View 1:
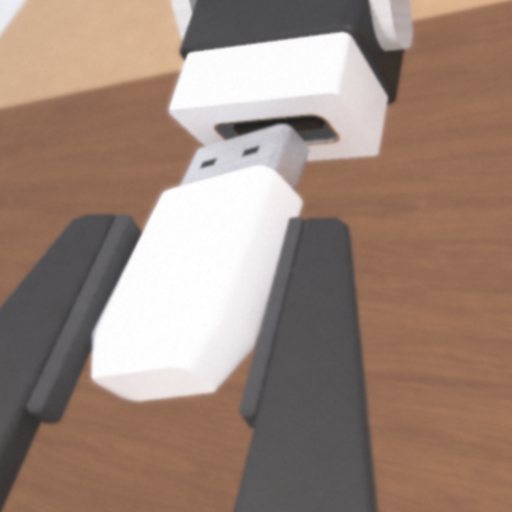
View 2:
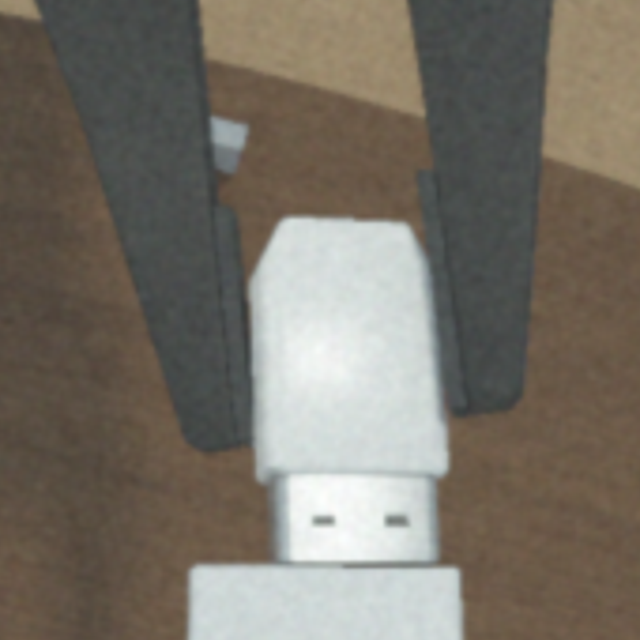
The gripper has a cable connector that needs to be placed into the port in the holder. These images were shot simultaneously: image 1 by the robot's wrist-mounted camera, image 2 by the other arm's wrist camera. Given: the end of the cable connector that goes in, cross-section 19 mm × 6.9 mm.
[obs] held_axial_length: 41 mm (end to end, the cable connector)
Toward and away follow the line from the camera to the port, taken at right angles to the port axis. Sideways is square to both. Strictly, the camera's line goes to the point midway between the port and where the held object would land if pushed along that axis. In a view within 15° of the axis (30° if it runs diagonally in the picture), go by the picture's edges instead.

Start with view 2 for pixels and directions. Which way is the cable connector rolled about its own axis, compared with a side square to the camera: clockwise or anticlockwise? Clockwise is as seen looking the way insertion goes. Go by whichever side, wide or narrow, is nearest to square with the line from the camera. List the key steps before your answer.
Across its tip, its midline runs from (272, 566) to (434, 566)
Square to the camera, that would run from (271, 569) to (437, 563)
So it's rolled about 13° anticlockwise
Final answer: anticlockwise
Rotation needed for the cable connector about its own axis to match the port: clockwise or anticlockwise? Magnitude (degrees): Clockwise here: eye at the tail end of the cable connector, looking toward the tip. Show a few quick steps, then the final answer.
Across its tip, its midline runs from (272, 566) to (434, 566)
Matched to the port, that would run from (271, 568) to (437, 564)
So it's rolled about 10° anticlockwise
Final answer: clockwise, 10°
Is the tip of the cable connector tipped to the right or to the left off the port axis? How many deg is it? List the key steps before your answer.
Tip at (354, 566)
30 mm back along its center line: (345, 314)
If it were straight, that would be at (351, 334)
The difference has a component of 6.1 px to the left
At about 8.36 px/mm, that's 6.1 / 8.36 = 0.7 mm
Its tail end leans asin(0.7 / 30) = 1° that way, so its tip points to the right
Final answer: right, 1°
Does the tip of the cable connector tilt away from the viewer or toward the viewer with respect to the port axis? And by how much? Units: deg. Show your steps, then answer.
Tip at (354, 566)
30 mm back along its center line: (345, 314)
If it were straight, that would be at (351, 334)
The difference has a component of 24.8 px toward the viewer
At about 3.99 px/mm, that's 24.8 / 3.99 = 6.2 mm
Its tail end leans asin(6.2 / 30) = 12° that way, so its tip points away from the viewer
Final answer: away, 12°
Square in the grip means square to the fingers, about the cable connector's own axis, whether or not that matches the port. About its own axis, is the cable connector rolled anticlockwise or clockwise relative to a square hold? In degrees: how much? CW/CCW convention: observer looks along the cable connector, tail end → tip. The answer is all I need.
anticlockwise, 24°
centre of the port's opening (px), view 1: (276, 133)
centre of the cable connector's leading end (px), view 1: (253, 150)
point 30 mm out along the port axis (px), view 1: (232, 310)
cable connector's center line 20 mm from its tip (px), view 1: (210, 250)
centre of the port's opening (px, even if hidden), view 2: (323, 591)
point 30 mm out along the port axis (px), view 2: (322, 355)
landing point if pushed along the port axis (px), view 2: (354, 591)
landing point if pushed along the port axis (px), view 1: (257, 135)
